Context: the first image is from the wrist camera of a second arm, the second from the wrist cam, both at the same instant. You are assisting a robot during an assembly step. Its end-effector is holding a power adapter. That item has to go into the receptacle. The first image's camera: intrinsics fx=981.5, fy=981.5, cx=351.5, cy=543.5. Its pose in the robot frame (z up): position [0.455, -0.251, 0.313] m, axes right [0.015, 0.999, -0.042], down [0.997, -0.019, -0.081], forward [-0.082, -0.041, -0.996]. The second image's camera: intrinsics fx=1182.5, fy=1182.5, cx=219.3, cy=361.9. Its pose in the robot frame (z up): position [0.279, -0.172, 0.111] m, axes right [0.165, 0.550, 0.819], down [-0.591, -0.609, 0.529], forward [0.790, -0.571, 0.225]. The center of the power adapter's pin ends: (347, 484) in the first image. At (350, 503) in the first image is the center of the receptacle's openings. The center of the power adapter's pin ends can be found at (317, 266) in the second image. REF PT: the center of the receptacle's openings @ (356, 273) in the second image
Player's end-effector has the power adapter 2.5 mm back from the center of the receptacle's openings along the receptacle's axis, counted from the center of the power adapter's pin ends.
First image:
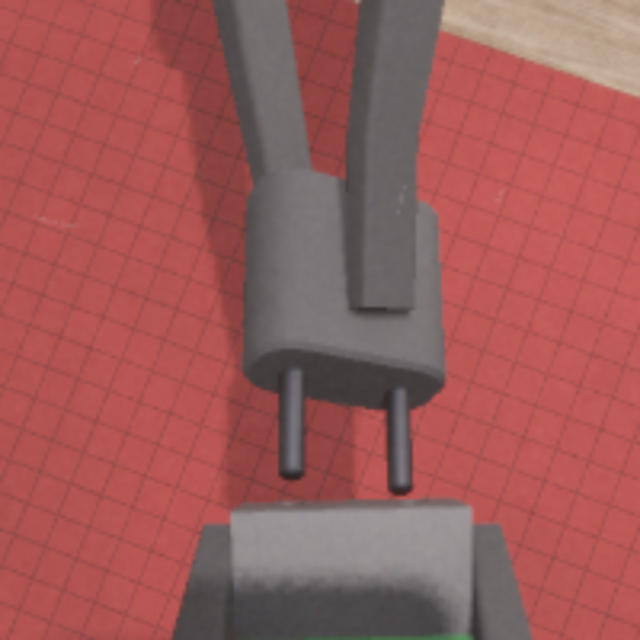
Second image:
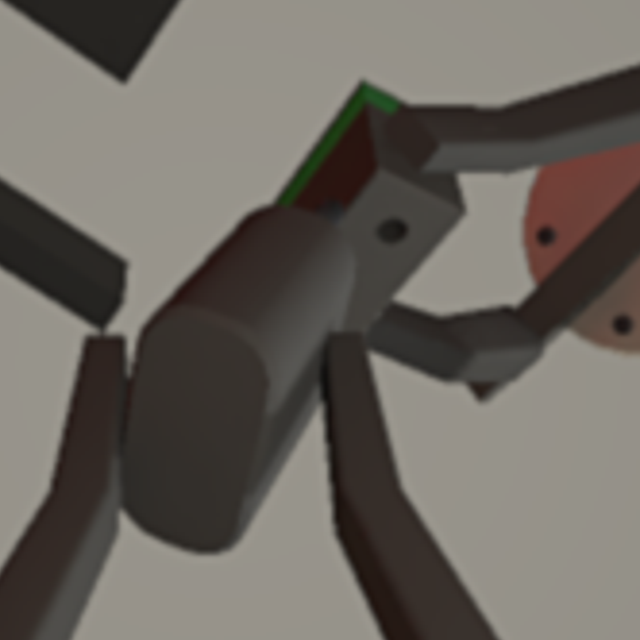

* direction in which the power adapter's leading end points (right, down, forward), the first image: [0.01, 0.95, -0.31]
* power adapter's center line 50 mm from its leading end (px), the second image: (196, 431)
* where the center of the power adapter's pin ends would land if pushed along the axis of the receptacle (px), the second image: (316, 256)
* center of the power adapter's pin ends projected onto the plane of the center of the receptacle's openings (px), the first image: (347, 500)
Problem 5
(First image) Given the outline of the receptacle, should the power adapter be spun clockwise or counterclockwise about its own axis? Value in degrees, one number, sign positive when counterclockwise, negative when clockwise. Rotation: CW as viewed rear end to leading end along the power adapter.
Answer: -21.7
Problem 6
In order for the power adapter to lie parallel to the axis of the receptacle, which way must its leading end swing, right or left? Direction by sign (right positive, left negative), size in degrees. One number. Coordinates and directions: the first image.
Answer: +0.3
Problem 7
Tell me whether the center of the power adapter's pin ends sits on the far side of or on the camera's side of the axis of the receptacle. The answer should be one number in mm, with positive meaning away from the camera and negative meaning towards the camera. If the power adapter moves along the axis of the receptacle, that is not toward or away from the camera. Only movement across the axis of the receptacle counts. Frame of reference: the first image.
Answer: +7.4
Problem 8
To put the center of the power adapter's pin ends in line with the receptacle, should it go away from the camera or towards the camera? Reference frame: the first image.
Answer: towards
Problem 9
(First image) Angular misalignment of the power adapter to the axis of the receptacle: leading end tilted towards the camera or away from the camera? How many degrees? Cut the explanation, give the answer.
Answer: towards, 24.7°
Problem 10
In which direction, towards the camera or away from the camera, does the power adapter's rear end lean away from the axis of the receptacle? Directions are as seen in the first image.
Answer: away
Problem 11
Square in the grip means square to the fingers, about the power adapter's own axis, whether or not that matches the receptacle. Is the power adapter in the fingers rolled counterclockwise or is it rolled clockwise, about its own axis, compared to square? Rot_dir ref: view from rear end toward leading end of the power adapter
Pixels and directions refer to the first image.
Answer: clockwise
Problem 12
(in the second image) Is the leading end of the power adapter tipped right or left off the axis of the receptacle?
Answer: right
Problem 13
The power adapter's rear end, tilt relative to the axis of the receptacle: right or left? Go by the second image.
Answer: left
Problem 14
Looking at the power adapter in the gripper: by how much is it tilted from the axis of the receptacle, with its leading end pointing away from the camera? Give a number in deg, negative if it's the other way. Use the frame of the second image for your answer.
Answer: +16.8
